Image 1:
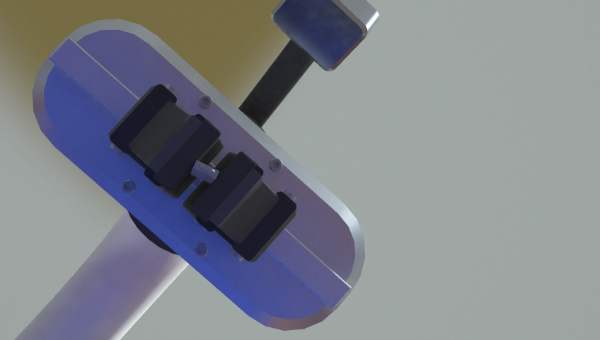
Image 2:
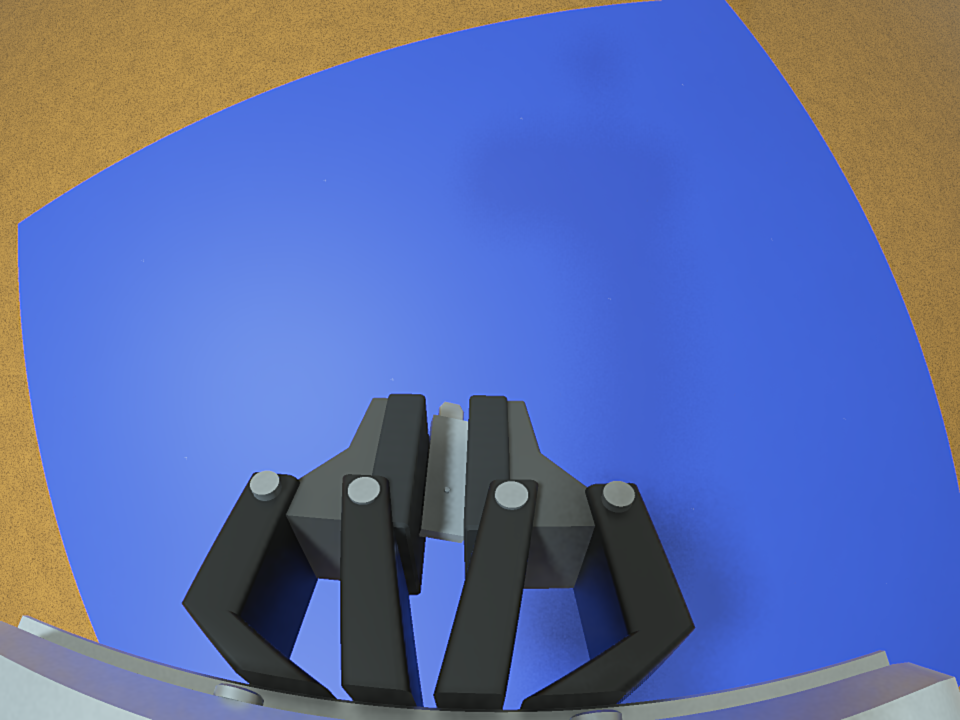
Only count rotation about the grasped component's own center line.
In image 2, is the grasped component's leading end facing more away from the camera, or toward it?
away

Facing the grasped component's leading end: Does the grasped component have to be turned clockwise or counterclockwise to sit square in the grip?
clockwise

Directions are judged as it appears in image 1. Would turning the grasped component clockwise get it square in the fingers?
yes
